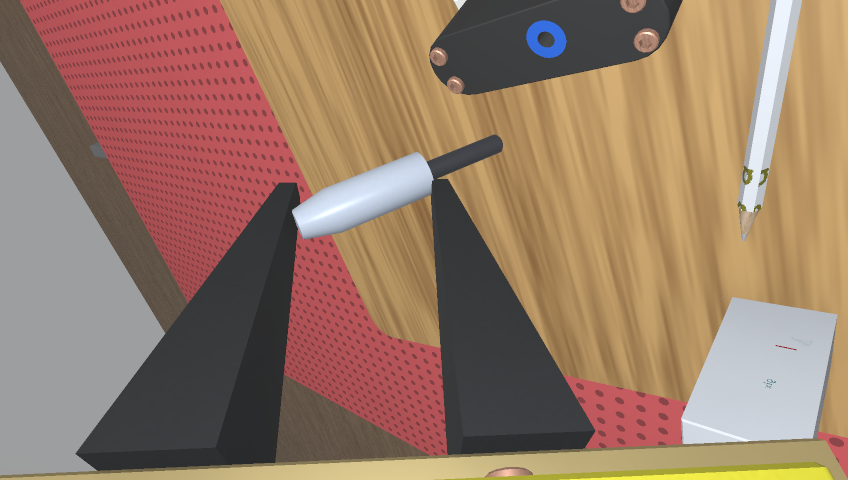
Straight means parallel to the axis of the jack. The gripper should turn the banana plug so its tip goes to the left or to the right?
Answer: So the tip goes to the left.

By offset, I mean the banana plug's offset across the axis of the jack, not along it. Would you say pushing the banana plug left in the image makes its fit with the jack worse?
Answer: No

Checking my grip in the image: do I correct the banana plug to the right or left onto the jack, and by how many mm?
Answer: Left, 2.9 mm

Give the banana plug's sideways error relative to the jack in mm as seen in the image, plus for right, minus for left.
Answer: +2.9 mm
